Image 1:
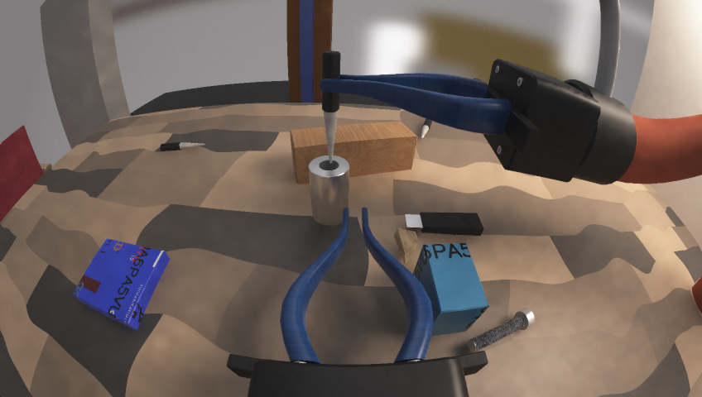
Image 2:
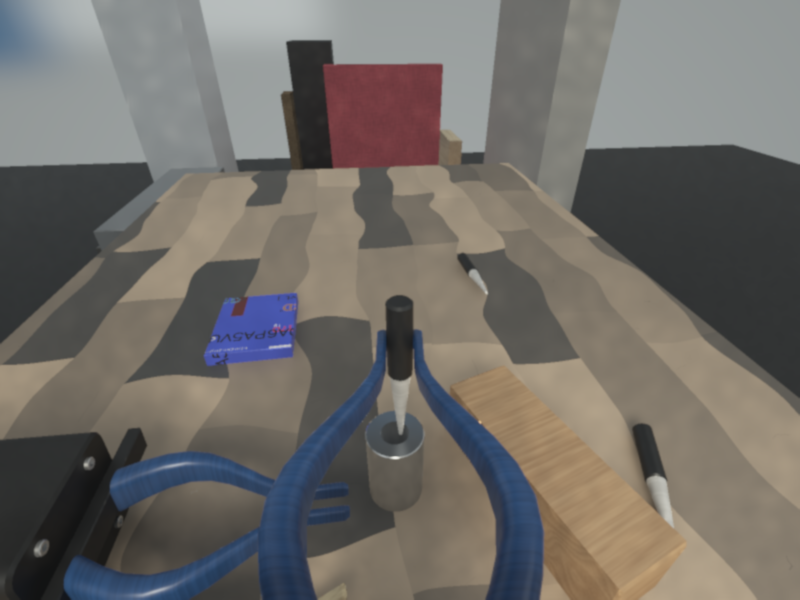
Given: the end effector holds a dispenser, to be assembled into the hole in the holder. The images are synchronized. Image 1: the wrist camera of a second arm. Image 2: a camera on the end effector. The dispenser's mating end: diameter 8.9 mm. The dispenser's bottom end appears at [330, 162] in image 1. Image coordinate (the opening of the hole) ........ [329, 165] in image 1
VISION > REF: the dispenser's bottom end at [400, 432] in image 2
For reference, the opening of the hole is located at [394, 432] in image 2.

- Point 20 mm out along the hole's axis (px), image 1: [328, 137]
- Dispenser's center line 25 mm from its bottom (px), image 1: [330, 127]
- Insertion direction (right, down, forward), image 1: [-0.05, 0.78, 0.62]
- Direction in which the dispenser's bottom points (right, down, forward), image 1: [-0.05, 0.78, 0.62]
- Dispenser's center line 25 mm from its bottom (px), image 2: [400, 394]
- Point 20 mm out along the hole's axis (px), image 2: [394, 402]
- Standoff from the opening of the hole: 0.5 mm
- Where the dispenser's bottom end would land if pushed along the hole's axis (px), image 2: [400, 433]
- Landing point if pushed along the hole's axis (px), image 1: [330, 163]

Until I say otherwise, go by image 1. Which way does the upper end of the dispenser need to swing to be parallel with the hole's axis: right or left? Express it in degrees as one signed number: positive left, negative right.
0

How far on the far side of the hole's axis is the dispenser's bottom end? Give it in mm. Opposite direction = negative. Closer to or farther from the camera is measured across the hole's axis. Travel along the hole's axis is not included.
2.4

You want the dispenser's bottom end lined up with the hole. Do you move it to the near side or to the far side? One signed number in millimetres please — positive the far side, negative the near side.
-2.4

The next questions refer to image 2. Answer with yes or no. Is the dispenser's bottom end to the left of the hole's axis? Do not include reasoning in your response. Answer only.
No

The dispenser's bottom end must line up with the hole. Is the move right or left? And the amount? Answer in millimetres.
2.6 mm left
